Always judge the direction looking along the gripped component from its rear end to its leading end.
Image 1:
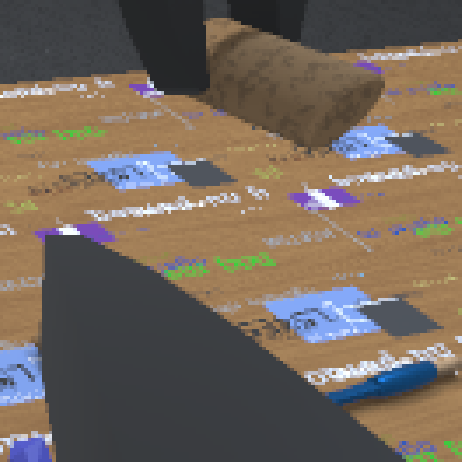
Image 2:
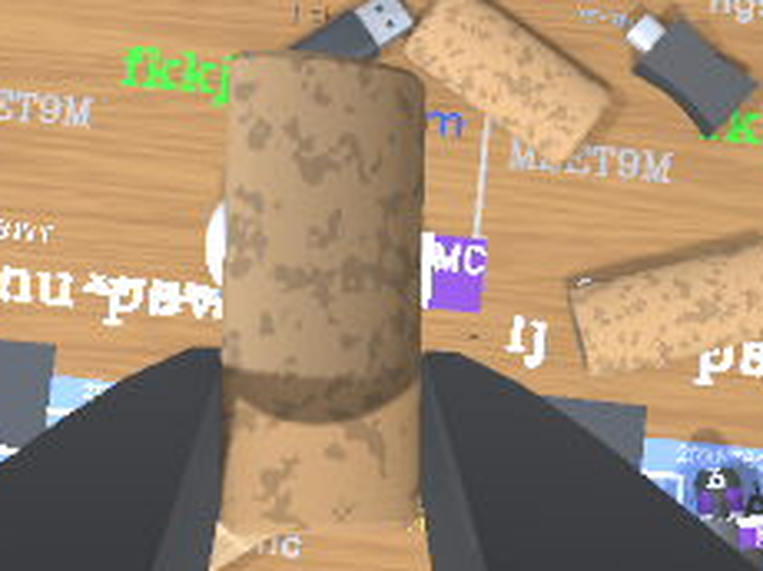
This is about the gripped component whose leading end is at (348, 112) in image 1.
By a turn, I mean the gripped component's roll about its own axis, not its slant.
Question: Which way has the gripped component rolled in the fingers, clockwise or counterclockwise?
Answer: clockwise
